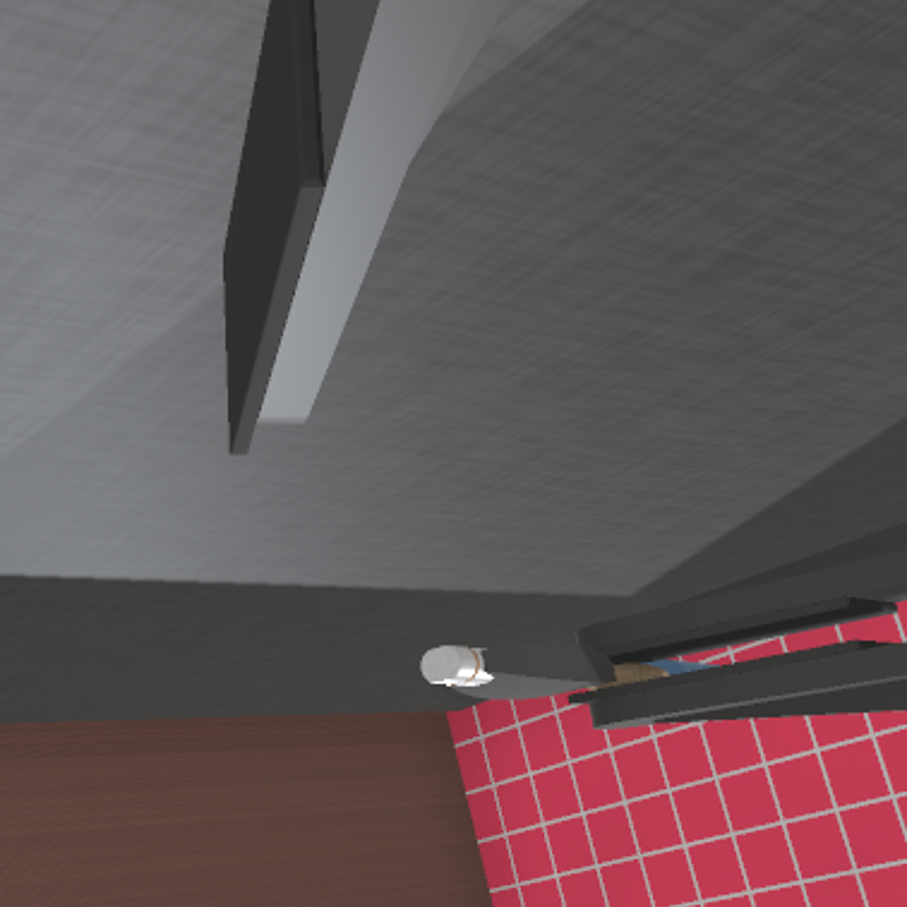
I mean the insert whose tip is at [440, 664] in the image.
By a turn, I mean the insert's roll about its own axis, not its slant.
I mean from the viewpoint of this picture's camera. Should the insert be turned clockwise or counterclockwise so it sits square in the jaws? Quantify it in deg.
1° clockwise

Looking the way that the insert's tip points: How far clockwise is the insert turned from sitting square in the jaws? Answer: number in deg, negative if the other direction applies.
1
